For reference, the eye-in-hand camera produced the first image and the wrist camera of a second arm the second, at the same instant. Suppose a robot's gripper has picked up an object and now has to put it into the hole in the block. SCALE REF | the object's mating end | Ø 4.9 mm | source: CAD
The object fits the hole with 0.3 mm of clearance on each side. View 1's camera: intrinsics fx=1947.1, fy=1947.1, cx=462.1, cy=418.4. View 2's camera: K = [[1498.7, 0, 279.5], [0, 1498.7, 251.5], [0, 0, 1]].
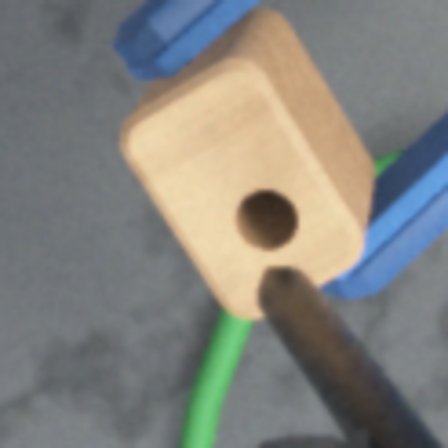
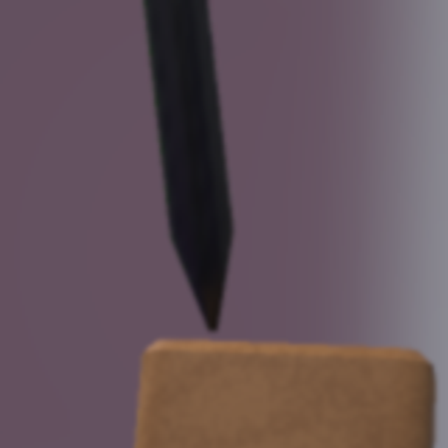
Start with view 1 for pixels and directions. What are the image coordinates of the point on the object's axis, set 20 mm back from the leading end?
[320, 343]

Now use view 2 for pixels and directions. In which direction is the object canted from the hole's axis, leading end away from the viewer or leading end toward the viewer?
Away

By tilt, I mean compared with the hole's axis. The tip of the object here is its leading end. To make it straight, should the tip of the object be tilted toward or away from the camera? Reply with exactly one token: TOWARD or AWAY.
TOWARD

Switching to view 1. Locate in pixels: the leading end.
[267, 270]

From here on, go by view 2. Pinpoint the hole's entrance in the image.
[252, 354]

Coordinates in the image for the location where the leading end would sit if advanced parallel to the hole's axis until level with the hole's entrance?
[211, 356]

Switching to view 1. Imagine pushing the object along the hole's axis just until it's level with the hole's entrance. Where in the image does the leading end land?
[269, 263]

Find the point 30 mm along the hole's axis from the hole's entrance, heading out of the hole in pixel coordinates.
[227, 336]

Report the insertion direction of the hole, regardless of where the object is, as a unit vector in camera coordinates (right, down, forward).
[0.00, -0.37, 0.93]

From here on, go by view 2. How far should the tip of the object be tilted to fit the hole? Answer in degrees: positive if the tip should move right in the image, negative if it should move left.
-10°

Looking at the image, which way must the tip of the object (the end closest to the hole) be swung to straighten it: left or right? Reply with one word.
left

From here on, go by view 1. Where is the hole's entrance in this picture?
[267, 220]

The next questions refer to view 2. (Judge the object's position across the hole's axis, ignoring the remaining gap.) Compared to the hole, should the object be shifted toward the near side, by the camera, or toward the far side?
Toward the near side, 2.4 mm.

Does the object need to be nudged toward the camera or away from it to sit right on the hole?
Toward it

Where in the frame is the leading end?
[213, 331]
